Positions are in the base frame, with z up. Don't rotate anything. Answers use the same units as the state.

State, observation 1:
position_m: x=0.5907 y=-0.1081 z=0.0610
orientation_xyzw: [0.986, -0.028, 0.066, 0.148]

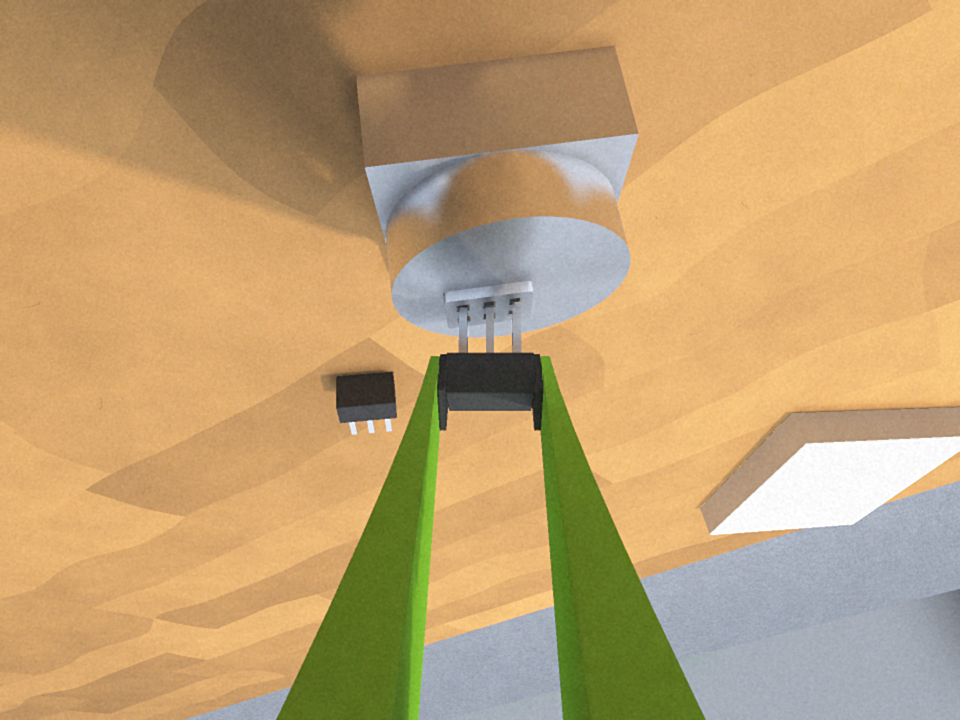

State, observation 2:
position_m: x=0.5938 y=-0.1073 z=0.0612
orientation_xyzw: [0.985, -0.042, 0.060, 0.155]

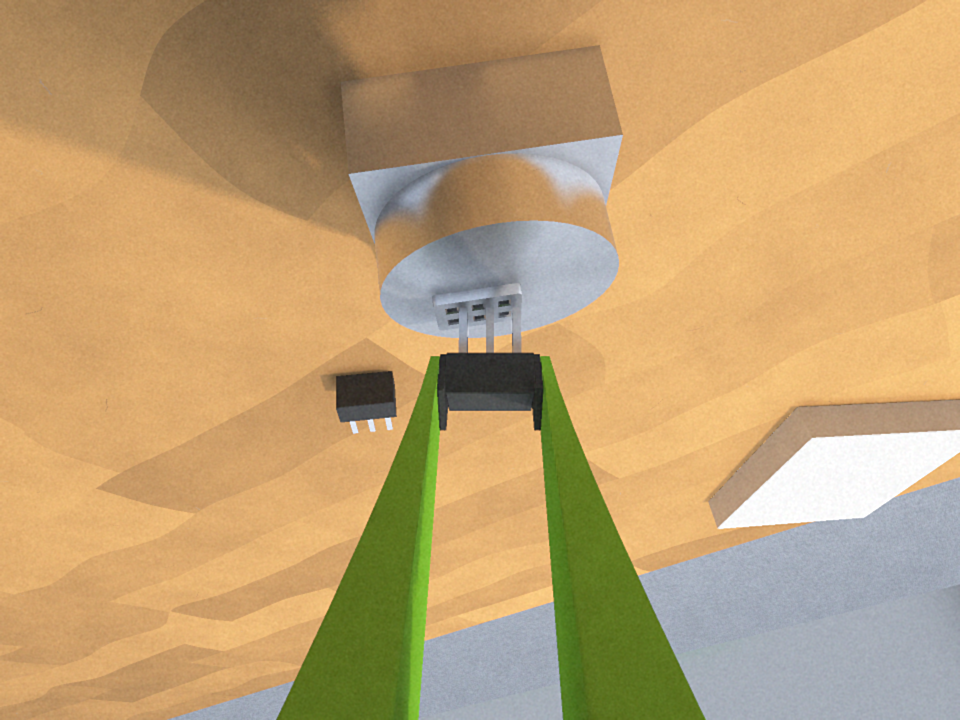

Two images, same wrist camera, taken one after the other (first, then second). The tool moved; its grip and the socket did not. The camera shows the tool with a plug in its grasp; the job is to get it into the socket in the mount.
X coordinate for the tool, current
0.5938
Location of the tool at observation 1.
x=0.5907 y=-0.1081 z=0.0610
